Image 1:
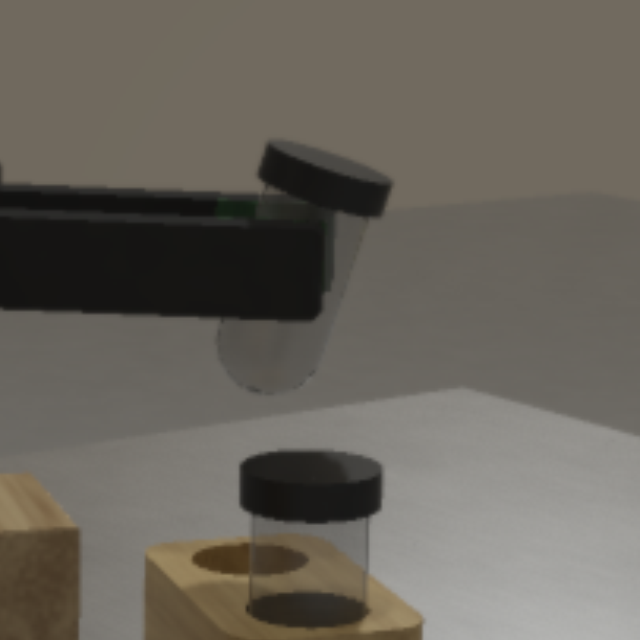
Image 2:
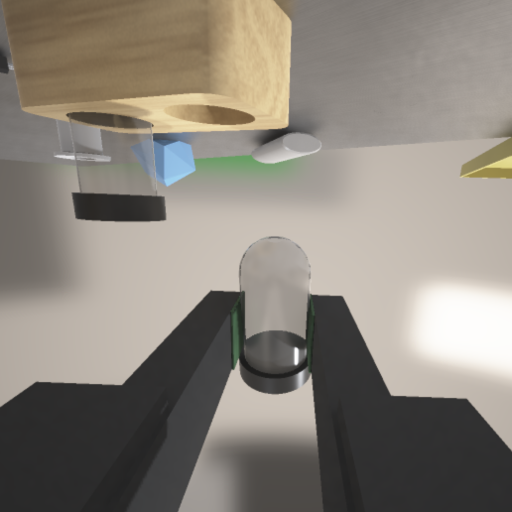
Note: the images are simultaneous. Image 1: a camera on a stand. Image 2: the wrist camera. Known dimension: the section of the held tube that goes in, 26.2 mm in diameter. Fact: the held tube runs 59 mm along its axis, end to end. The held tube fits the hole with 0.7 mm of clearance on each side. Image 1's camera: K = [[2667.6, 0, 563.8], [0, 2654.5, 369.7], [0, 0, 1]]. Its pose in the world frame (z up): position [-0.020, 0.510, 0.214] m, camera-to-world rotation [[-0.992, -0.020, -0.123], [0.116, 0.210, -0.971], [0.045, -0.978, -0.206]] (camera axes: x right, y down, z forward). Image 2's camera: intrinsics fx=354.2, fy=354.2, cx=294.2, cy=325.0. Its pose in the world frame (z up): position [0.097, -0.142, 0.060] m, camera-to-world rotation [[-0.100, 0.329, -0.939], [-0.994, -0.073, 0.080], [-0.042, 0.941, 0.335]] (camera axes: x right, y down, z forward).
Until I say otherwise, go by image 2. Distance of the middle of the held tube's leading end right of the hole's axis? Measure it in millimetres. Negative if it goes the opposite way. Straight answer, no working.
20

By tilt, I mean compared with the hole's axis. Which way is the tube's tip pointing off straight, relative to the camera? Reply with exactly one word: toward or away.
toward

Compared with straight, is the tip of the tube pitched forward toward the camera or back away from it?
The tip is pitched forward toward the camera.

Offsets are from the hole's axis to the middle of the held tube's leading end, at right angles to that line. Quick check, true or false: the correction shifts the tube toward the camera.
False

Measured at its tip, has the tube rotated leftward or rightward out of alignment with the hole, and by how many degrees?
Leftward, 3°
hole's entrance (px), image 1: (250, 559)
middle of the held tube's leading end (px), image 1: (254, 390)
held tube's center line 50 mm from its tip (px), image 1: (318, 197)
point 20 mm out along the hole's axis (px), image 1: (251, 477)
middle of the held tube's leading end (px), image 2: (274, 239)
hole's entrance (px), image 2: (210, 115)
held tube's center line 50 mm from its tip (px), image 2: (275, 351)
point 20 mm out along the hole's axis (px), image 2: (212, 185)
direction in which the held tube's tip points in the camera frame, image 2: [0.03, -0.81, -0.59]
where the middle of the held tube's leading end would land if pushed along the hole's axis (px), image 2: (277, 117)
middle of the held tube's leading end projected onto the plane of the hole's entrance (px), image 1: (251, 535)

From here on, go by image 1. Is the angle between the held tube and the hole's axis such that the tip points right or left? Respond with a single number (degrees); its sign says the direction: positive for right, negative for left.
-17
